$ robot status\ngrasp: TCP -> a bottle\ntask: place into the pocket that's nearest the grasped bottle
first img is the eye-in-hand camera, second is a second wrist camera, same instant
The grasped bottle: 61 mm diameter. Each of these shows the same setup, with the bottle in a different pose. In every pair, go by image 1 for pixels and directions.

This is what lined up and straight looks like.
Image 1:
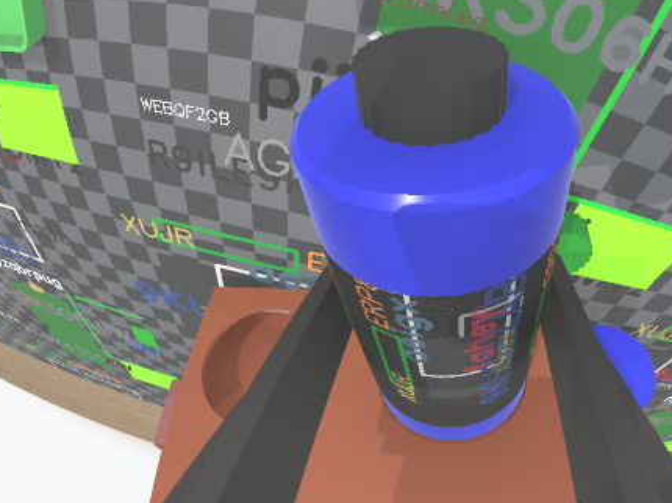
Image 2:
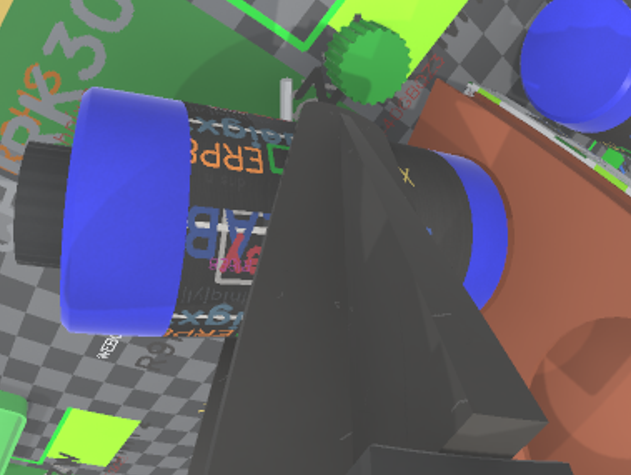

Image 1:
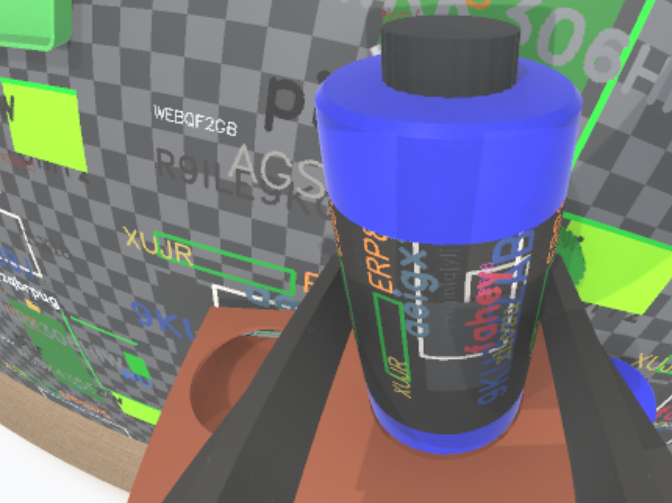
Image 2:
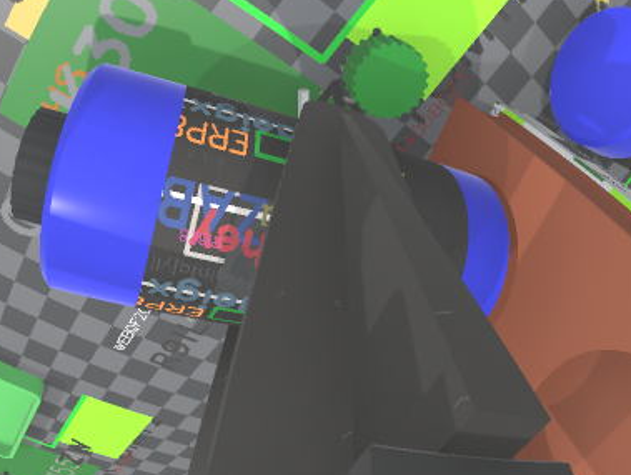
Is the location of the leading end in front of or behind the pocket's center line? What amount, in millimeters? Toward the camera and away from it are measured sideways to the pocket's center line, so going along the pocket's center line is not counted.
0.3 mm in front
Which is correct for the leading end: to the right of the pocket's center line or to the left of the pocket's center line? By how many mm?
0.0 mm
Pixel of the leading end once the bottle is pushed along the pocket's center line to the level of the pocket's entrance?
(445, 390)

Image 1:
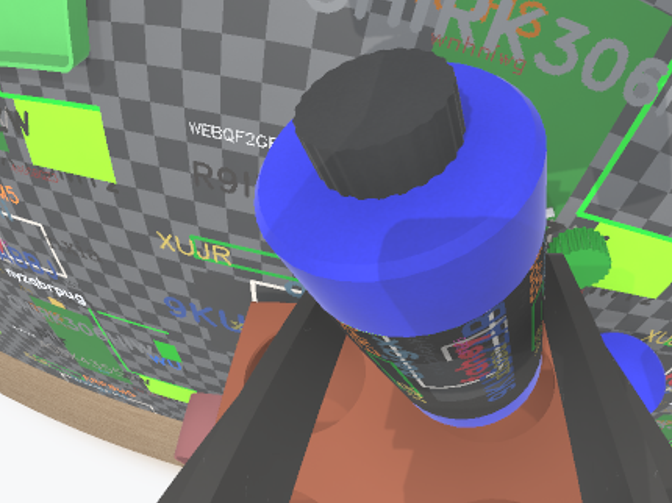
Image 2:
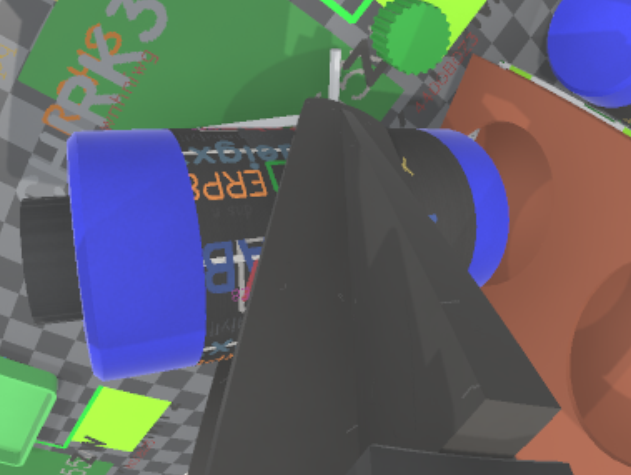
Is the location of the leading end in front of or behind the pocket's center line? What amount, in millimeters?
1.1 mm behind
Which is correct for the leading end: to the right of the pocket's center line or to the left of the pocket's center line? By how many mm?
7.7 mm left
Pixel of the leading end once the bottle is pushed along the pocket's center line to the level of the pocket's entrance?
(469, 375)

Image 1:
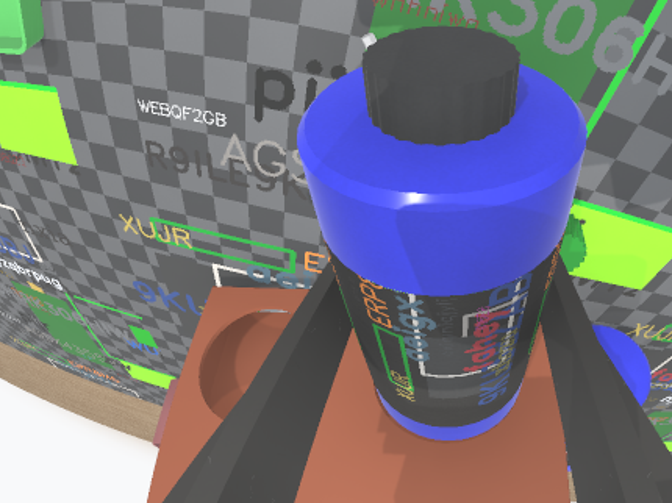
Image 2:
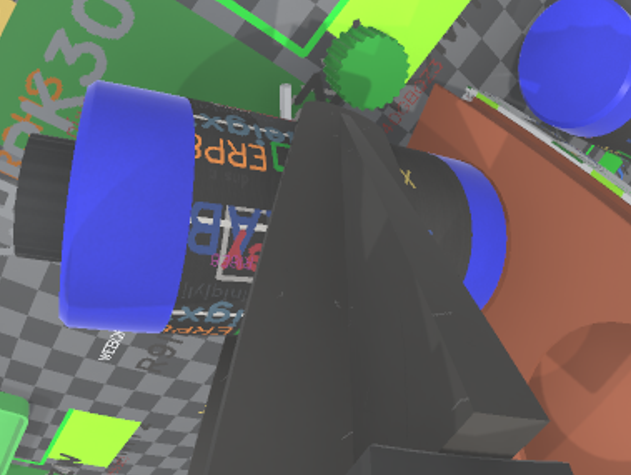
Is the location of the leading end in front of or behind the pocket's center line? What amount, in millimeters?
0.7 mm in front
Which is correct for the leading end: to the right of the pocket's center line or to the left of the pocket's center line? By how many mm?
0.6 mm right
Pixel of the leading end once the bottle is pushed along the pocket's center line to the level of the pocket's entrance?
(448, 373)

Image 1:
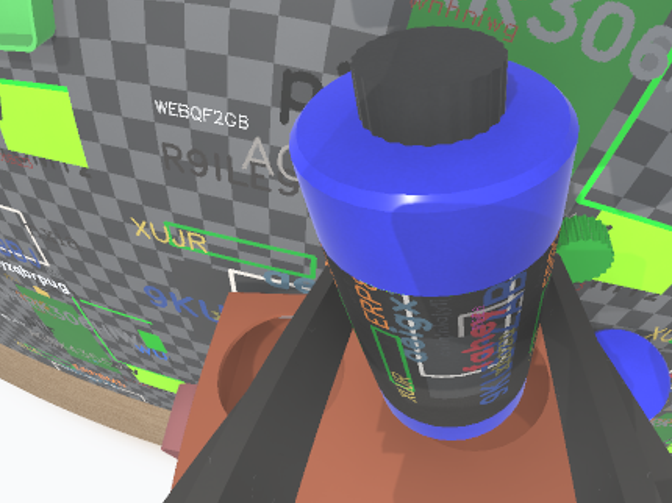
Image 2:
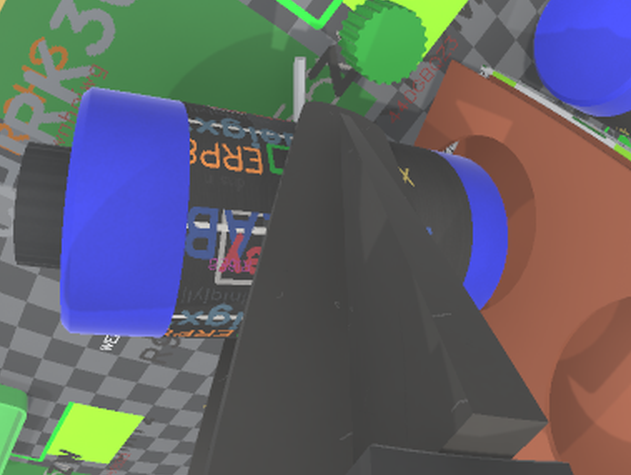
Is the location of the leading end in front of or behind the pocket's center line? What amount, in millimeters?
2.9 mm behind
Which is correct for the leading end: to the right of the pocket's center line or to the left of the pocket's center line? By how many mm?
9.1 mm left
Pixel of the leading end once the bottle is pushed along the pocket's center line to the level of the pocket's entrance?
(452, 374)

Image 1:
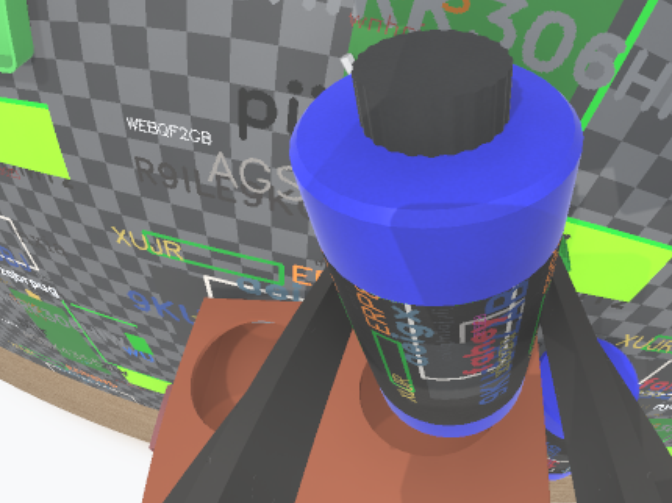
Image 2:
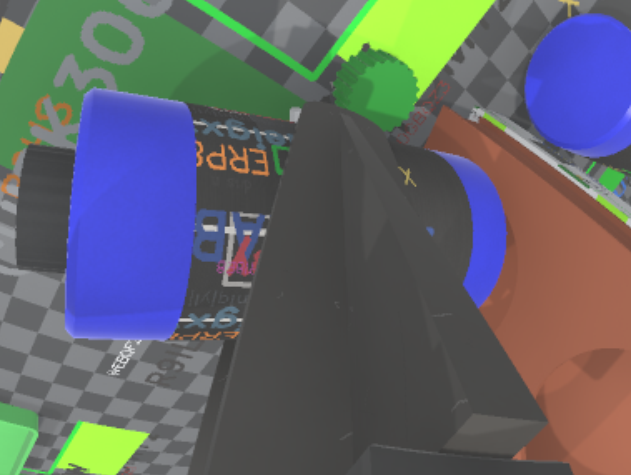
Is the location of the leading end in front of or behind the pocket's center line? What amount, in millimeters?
3.9 mm behind
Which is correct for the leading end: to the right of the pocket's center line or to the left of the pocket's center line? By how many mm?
9.3 mm right
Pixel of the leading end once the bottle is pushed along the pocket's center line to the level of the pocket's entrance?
(451, 375)
